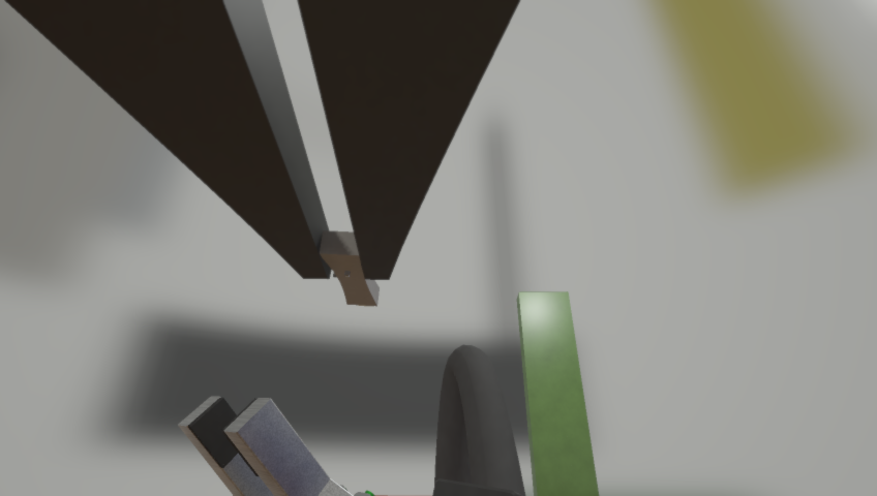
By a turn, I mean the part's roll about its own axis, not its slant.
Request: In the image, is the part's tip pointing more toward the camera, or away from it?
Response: Away
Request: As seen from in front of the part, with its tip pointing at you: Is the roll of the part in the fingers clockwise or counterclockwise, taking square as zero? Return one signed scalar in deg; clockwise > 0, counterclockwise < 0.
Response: -2
